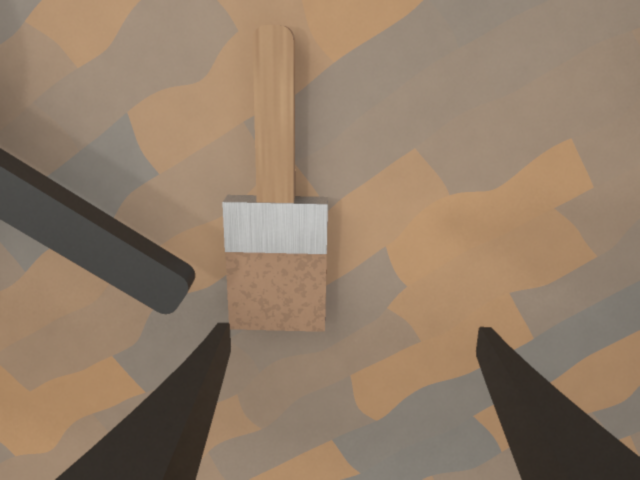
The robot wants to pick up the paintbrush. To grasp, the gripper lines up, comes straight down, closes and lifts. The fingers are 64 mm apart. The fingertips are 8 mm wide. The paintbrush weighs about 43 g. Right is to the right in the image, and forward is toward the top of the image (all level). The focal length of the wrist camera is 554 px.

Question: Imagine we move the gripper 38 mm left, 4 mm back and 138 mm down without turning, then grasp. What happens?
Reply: It's held firmly, and lifts cleanly.
